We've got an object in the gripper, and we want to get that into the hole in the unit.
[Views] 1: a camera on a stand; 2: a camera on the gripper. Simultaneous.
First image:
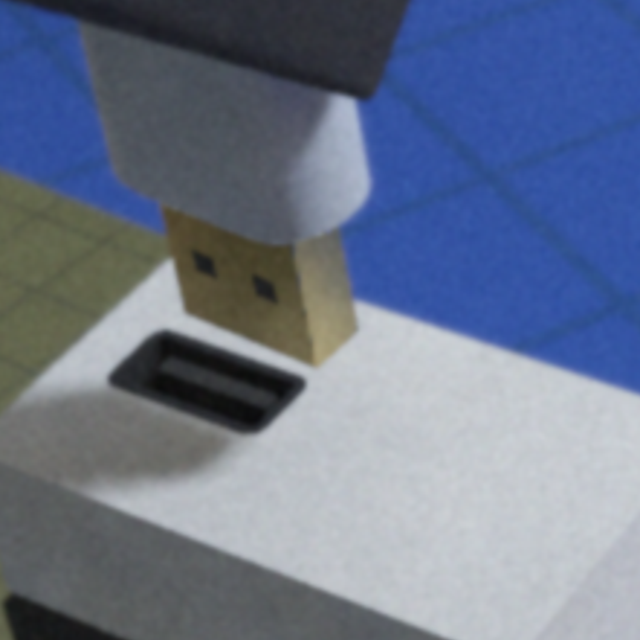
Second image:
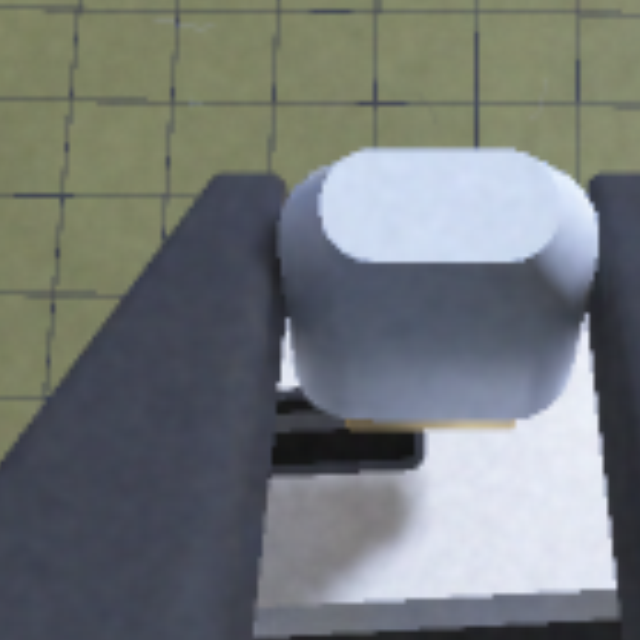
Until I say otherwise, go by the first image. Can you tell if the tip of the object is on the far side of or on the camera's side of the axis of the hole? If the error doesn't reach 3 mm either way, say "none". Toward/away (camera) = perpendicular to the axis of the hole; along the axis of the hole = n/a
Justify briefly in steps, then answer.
The first image: tip at [271, 324], hole at [206, 381]
The second image: tip at [430, 398], hole at [329, 430]
Let g be the gap along the axis, d the offset away from the first image's camera, and s the offset to the right in the first image
s ≈ 5.1 mm
In the first image it looks 2.5 mm out along the axis: 0.78 g + 0.63 d - 0.01 s = 2.5
In the second image it looks 7.5 mm across the axis (right is positive): -0.66 d + 0.75 s = 7.5
Solving: g = 7.8 mm, d = -5.6 mm
=> Camera's side
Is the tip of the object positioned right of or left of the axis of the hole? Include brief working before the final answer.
Tip at [271, 324], hole at [206, 381]
Gap along the axis ≈ 7.7 mm
Pushed straight in, it lands at [292, 411]
Its miss has a component of 76.0 px right
Scale that way ≈ 14.9 px/mm
Offset = 76.0 / 14.9 = 5.1 mm
=> Right
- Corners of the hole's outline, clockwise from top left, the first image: [115, 378], [160, 335], [298, 384], [254, 428]
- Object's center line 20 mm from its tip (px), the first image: [219, 79]
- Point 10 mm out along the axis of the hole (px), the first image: [178, 268]
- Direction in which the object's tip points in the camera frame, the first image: [0.09, 0.85, 0.52]
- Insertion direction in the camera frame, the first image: [0.10, 0.85, 0.52]
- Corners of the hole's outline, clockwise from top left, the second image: [244, 401], [411, 393], [414, 458], [246, 467]
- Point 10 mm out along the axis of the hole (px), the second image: [324, 397]
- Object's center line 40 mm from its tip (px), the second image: [439, 225]
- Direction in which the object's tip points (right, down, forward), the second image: [-0.01, 0.45, 0.89]
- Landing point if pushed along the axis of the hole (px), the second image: [431, 424]
